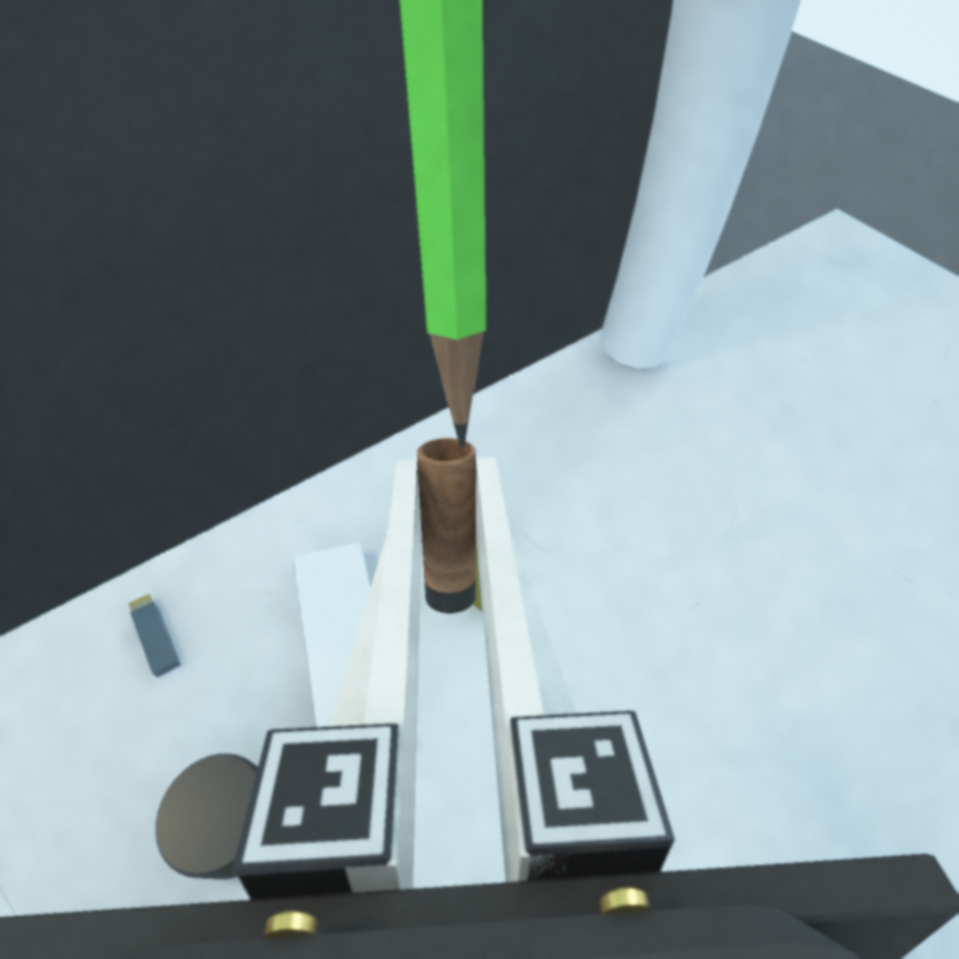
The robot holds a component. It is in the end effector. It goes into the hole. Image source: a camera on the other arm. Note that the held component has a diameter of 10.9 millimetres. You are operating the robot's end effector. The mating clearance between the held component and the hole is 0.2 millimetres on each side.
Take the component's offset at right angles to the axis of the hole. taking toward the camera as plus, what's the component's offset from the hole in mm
+19.0 mm
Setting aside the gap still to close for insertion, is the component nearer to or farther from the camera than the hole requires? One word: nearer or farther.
nearer
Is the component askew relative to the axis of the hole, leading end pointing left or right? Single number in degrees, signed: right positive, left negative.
2
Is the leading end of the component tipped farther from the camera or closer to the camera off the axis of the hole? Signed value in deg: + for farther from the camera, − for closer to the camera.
12
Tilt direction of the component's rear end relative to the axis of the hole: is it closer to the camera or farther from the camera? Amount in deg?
12° closer
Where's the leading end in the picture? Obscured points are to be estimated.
(462,446)
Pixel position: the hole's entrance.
(446,449)
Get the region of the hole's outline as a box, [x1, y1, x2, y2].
[421, 439, 470, 460]
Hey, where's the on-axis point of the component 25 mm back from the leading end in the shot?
(456,328)
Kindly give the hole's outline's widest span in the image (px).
49
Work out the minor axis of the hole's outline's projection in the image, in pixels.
22
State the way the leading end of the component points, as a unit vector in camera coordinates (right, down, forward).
[0.02, 0.75, 0.66]
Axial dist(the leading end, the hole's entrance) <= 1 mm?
no
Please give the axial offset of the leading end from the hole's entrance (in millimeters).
10.2
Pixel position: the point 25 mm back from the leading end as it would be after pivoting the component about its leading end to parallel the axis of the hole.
(460,317)
